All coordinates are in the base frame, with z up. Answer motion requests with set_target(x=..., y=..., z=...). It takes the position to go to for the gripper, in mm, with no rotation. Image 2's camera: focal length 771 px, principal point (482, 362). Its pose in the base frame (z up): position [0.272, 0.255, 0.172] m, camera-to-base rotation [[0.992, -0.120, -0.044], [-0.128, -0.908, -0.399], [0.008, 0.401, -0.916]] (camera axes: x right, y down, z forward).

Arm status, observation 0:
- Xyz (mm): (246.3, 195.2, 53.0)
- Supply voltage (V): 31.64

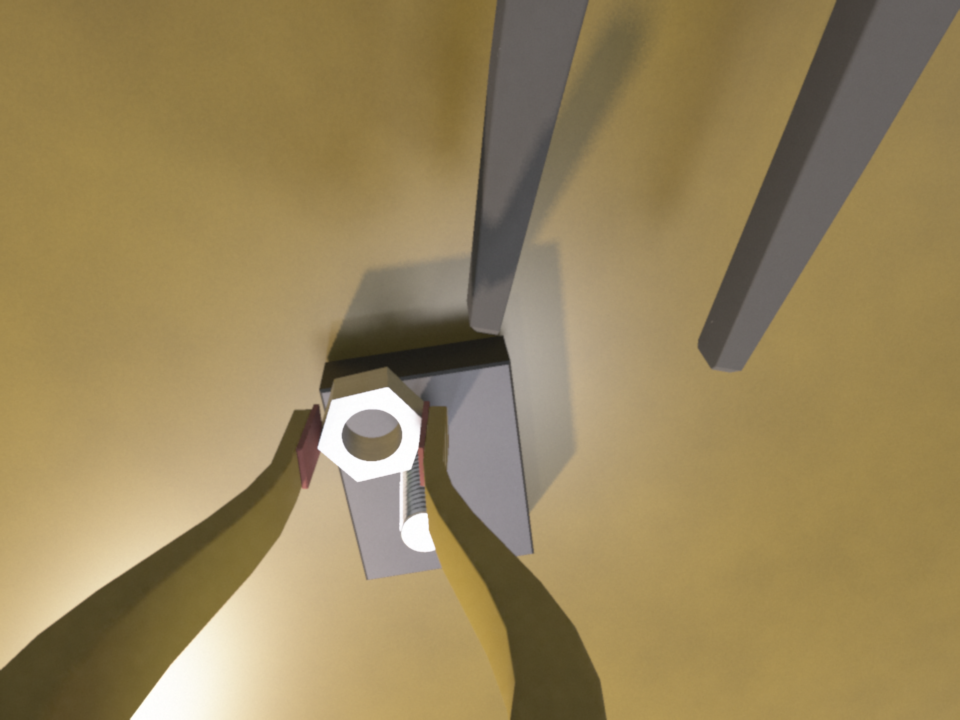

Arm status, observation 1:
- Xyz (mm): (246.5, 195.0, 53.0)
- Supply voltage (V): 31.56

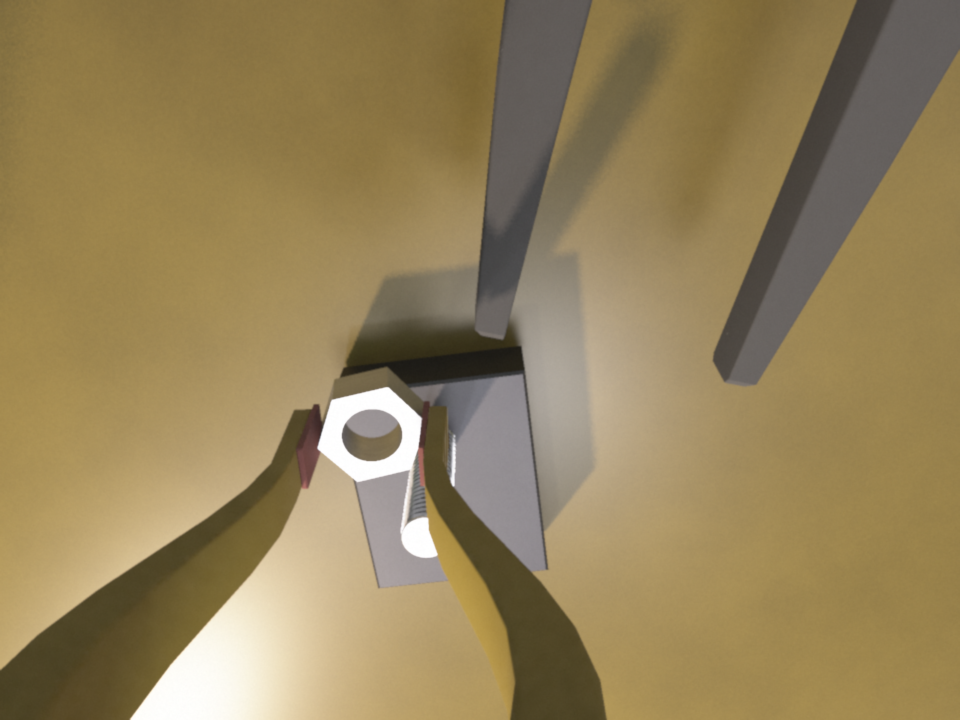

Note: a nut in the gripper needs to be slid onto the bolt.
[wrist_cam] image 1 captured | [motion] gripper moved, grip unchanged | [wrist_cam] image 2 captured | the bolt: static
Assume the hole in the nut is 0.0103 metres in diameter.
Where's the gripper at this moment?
(246.5, 195.0, 53.0)

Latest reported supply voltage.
31.56 V

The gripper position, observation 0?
(246.3, 195.2, 53.0)

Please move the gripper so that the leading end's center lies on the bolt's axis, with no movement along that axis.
set_target(x=251.4, y=165.9, z=53.0)
